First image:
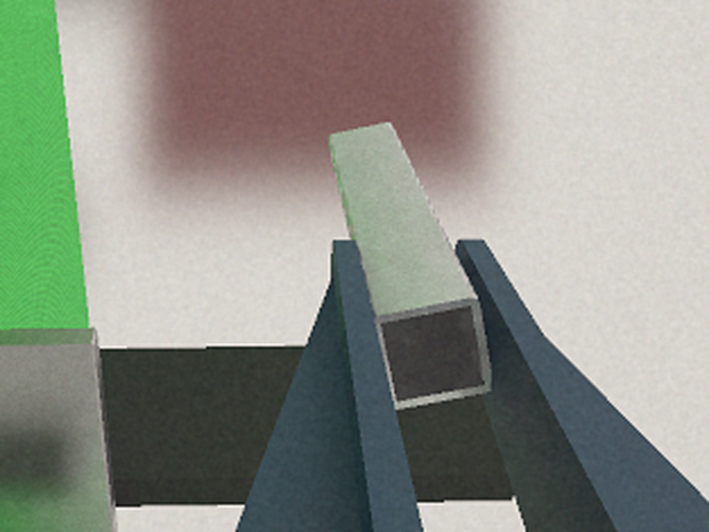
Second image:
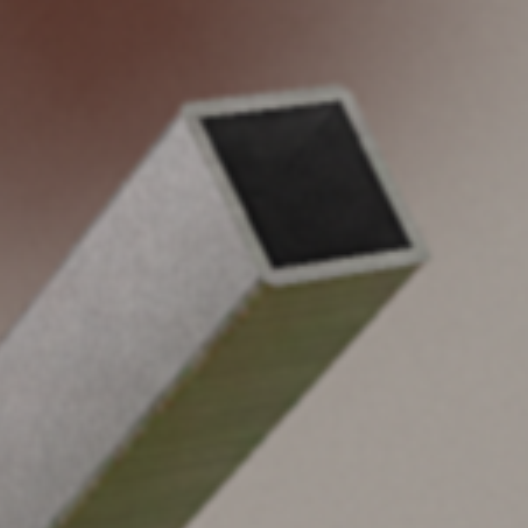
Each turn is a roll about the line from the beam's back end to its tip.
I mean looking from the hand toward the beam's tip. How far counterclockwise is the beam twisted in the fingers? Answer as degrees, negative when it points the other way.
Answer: 12
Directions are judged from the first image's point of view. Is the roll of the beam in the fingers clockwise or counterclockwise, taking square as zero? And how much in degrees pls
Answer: 12° counterclockwise
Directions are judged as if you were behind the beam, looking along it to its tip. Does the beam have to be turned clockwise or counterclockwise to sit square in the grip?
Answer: Clockwise
